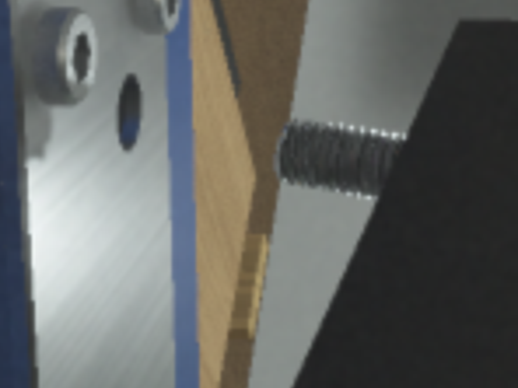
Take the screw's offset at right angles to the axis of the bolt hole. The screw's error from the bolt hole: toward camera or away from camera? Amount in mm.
Away from camera, 2.1 mm.
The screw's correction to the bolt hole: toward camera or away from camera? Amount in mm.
Toward camera, 2.1 mm.
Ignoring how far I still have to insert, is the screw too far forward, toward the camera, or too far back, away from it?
It's too far back.
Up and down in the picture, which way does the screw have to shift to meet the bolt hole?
Up
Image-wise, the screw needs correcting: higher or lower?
Higher
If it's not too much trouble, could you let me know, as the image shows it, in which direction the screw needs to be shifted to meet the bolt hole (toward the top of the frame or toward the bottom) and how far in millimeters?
Toward the top of the frame, 2.9 mm
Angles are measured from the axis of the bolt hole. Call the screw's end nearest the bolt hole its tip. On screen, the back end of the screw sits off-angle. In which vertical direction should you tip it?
Up
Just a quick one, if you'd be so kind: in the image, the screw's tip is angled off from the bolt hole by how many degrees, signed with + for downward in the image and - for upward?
-8°
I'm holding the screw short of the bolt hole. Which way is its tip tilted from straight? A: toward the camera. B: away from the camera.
B
